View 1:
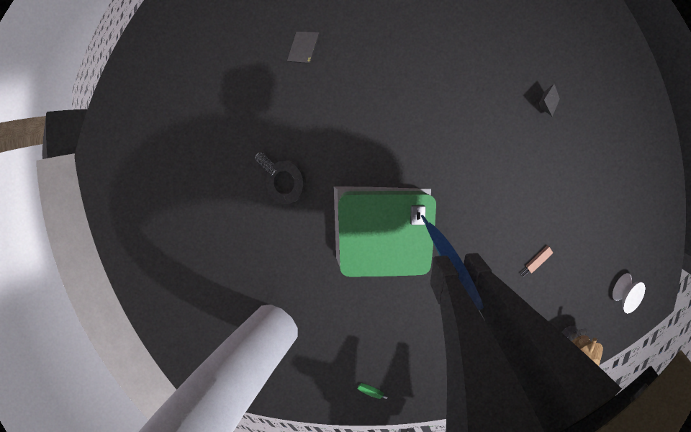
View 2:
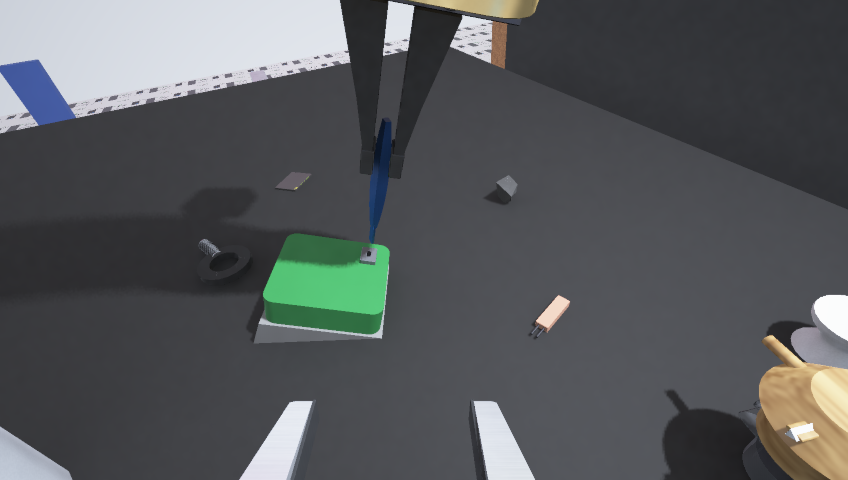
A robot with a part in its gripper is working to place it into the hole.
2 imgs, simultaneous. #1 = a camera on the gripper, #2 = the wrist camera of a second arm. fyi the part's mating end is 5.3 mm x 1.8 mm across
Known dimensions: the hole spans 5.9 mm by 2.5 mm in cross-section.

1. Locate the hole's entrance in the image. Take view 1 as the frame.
(418, 215)
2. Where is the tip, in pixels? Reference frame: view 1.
(423, 217)
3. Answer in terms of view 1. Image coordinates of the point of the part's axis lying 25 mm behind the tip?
(433, 233)
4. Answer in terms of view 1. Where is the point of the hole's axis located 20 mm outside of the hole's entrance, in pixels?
(426, 223)
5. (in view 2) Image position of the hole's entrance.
(369, 253)
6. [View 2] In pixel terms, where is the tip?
(371, 241)
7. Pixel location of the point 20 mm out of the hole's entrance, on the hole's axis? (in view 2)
(371, 230)
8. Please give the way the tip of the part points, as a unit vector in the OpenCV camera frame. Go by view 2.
[-0.17, 0.68, 0.72]
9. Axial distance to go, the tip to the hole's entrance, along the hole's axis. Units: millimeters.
10 mm
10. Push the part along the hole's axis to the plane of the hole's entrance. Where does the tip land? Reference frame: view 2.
(369, 252)
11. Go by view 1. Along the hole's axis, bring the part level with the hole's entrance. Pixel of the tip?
(419, 214)
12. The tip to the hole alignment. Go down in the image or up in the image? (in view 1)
down
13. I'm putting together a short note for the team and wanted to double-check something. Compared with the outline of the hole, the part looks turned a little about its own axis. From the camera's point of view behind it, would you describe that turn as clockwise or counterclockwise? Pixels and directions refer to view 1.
Counterclockwise
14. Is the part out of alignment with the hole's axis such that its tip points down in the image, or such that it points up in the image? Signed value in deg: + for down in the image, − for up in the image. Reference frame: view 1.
-7
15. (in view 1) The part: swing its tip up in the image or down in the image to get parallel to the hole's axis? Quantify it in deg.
down, 7 degrees
